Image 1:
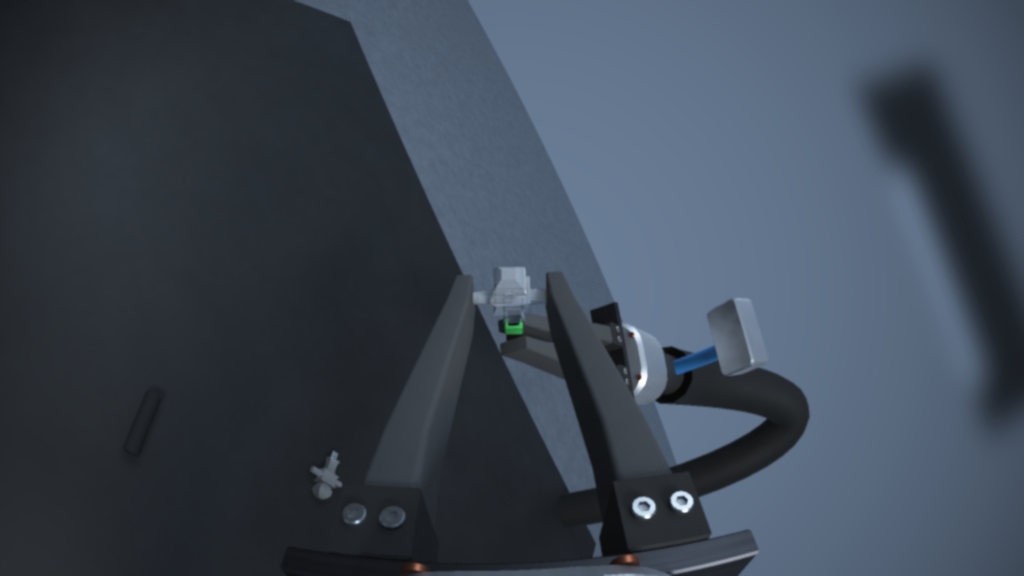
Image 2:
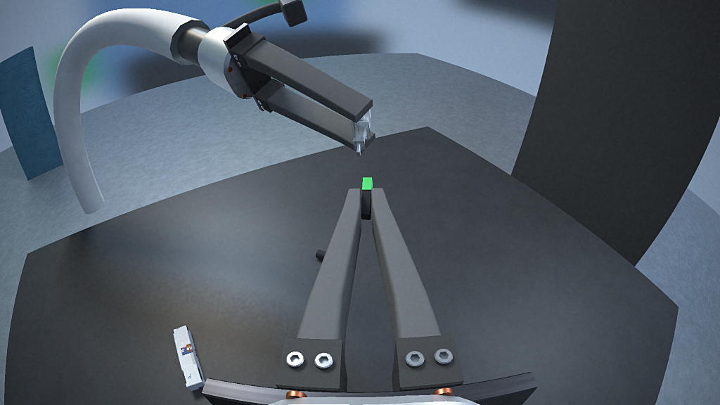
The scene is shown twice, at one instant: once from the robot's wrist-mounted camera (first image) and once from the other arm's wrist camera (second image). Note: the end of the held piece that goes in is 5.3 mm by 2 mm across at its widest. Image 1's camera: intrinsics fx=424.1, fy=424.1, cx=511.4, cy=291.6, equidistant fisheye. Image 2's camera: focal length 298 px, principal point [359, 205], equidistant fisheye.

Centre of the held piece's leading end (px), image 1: [514, 321]
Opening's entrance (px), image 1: [513, 323]
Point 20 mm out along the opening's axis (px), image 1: [513, 306]
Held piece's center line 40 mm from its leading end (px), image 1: [508, 278]
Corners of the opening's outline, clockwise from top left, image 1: [508, 321], [519, 321], [519, 325], [508, 325]
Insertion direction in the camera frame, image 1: [0.01, 0.46, 0.89]
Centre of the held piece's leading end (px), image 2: [358, 154]
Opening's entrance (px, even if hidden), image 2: [367, 180]
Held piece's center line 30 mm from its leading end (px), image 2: [361, 119]
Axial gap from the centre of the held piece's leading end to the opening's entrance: 18.7 mm
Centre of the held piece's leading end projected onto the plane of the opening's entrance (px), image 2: [356, 180]
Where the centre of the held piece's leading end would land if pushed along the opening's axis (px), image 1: [515, 336]
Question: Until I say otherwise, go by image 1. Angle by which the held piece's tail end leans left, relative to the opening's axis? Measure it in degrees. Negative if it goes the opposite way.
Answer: 2.8
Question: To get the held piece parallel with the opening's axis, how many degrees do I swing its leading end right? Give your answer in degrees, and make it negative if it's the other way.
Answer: -2.8
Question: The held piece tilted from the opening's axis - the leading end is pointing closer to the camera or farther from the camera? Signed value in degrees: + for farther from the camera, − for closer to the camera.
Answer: -0.1
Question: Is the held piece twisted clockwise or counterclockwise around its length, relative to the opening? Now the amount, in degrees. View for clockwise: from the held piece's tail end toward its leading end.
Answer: Clockwise, 1.4°
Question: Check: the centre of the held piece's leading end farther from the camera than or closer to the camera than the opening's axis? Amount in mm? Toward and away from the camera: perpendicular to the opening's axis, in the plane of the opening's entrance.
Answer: Closer, 7.0 mm
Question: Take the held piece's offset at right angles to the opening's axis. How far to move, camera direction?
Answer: 7.0 mm away from the camera.
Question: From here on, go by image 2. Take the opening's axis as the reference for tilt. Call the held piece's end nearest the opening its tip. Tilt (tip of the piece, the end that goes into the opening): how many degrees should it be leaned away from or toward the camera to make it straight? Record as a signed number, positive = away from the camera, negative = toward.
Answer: 2.7°
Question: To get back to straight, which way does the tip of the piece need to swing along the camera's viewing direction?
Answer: Away from the camera
